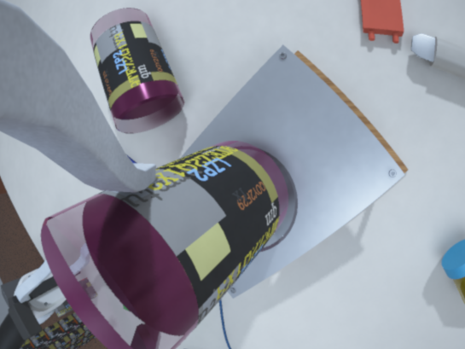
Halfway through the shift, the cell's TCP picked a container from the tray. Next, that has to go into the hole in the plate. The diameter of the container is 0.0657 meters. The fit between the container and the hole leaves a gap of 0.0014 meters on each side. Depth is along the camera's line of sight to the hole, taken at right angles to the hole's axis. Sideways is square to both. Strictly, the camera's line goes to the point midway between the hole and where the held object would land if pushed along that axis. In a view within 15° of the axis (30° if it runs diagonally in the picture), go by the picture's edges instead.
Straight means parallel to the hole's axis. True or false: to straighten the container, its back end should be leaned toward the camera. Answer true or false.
true
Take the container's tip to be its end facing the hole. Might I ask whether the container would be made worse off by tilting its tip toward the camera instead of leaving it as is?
Yes
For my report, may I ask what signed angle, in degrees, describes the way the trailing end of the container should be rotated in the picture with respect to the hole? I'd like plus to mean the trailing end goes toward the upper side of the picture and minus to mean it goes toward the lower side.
+8.2°
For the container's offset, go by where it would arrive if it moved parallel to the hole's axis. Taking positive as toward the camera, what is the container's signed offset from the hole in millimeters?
+4.0 mm
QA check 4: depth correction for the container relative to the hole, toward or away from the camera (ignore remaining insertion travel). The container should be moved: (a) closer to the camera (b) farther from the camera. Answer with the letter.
b
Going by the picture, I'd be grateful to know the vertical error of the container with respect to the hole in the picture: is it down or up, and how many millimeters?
Up, 6.8 mm
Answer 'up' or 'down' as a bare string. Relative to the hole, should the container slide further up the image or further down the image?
down
